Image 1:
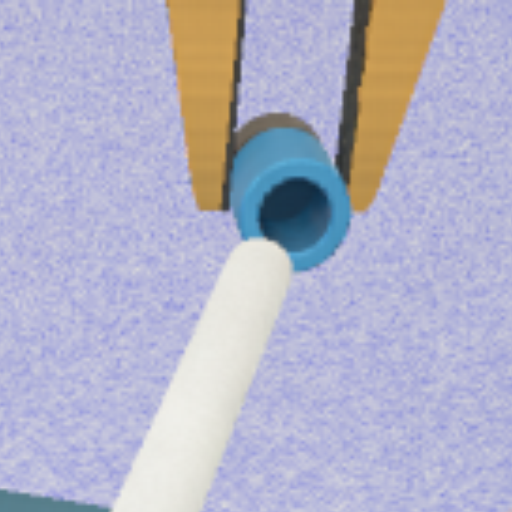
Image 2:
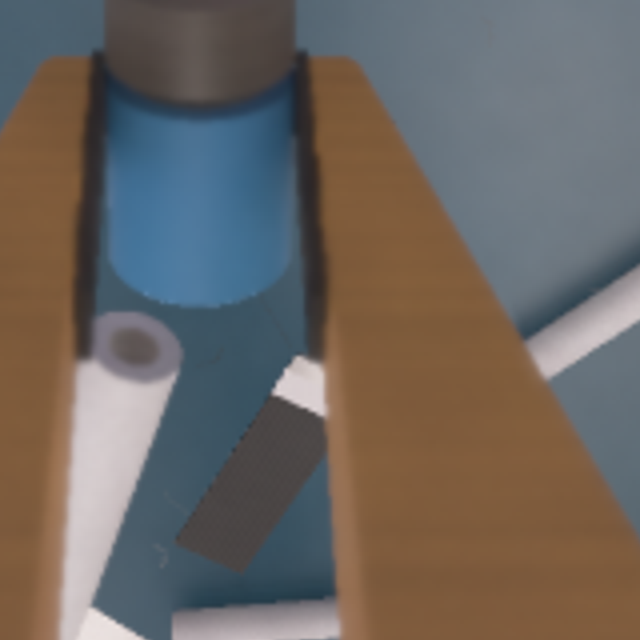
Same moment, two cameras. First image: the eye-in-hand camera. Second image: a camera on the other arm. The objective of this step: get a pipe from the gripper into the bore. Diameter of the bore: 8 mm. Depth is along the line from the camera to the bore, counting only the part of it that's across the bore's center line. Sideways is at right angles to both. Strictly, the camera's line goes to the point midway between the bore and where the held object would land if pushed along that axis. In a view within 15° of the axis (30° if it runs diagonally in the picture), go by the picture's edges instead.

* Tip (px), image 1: (258, 271)
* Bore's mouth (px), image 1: (295, 217)
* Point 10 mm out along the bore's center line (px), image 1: (306, 243)
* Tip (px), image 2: (134, 346)
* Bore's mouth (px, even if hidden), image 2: (199, 257)
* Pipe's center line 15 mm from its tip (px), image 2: (87, 479)
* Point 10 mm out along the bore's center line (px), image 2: (199, 371)
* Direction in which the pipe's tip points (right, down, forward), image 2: [0.26, -0.76, -0.60]
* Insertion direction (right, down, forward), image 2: [0.00, -0.86, -0.51]
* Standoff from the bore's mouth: 10.0 mm
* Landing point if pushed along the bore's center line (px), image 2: (131, 233)
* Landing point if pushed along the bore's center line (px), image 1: (249, 245)
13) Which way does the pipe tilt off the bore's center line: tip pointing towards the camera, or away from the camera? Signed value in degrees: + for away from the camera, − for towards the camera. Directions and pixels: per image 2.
-8.0
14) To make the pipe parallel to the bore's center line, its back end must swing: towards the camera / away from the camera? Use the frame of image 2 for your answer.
Towards
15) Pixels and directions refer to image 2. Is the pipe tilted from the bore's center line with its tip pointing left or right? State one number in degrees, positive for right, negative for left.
+15.1
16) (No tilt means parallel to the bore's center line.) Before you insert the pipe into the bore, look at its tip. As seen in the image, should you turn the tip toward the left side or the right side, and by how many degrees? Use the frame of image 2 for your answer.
The left side, 15.1 degrees
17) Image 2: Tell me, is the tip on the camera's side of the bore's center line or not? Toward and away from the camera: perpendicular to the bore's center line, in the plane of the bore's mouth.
No
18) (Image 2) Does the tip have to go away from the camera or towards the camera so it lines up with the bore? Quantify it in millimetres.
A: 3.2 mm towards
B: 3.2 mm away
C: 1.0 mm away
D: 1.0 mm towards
A
